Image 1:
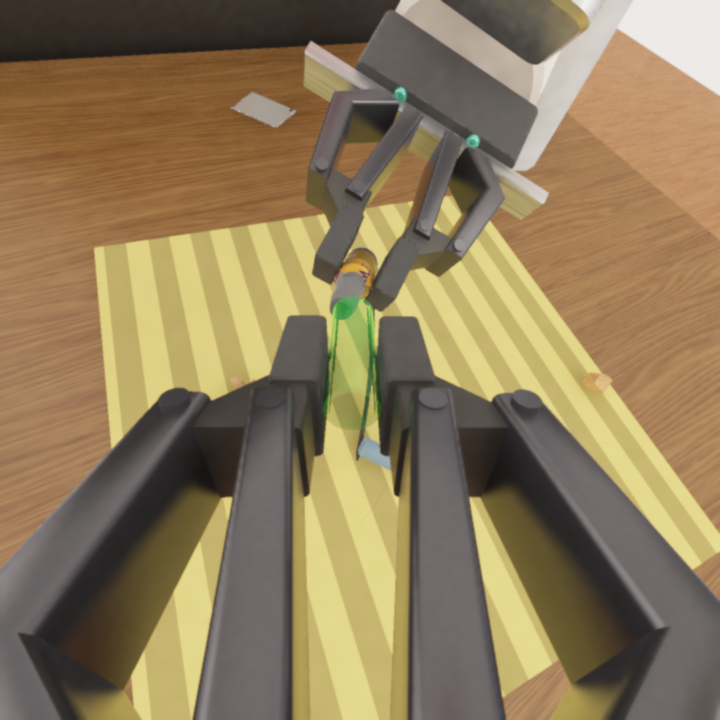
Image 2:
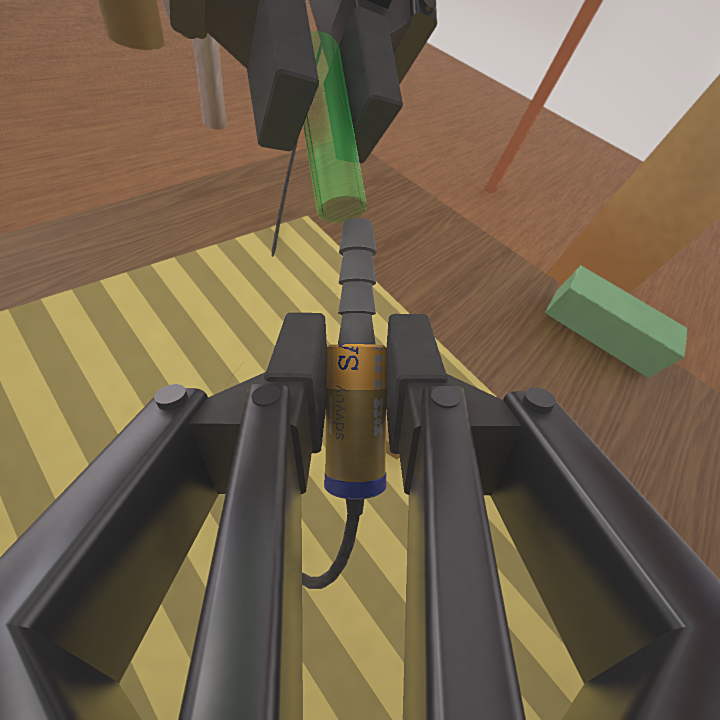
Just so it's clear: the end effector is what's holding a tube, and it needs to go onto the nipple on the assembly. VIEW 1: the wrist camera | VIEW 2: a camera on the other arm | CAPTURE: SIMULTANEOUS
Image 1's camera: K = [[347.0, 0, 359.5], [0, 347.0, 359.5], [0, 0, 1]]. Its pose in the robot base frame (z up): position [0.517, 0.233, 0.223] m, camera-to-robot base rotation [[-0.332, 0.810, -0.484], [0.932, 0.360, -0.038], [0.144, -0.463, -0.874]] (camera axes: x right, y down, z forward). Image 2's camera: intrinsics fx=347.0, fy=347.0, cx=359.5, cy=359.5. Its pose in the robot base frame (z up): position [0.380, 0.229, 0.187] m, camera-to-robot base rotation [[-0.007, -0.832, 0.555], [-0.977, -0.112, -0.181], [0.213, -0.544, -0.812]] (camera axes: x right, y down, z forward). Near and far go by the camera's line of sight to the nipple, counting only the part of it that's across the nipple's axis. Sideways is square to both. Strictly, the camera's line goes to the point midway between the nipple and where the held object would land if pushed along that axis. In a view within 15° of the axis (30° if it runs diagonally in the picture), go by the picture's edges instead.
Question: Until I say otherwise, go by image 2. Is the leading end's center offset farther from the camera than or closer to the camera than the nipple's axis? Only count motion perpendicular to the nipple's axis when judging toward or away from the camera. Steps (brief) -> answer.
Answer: Image 2: leading end at [342, 211], nipple at [357, 223]
Image 1: leading end at [352, 313], nipple at [340, 309]
Let g be the gap along the axis, d the offset away from image 2's camera, and s the offset to the right in image 2
s ≈ -3.8 mm
In image 2 it looks 2.8 mm out along the axis: 0.93 g - 0.37 d - 0.01 s = 2.8
In image 1 it looks -0.3 mm out along the axis: 0.36 g + 0.93 d - 0.02 s = -0.3
Solving: g = 2.4 mm, d = -1.3 mm
Answer: closer
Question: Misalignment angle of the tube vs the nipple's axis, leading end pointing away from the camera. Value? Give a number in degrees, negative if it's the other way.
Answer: -5
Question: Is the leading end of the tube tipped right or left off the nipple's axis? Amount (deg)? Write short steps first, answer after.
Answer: Leading end at [342, 211]
30 mm back along its center line: [323, 96]
If it were straight, that would be at [343, 87]
The difference has a component of 21.1 px left
At about 4.1 px/mm, that's 21.1 / 4.1 = 5.1 mm
Its tail end leans asin(5.1 / 30) = 10° that way, so its leading end points right
Answer: right, 10°
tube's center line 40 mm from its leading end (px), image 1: [352, 406]
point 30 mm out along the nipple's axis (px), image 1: [320, 352]
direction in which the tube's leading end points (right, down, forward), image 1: [-0.01, -0.59, 0.81]
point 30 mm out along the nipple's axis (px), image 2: [359, 102]
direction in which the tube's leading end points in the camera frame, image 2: [0.16, 0.98, -0.08]
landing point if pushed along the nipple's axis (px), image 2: [342, 221]
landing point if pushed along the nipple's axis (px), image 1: [353, 310]
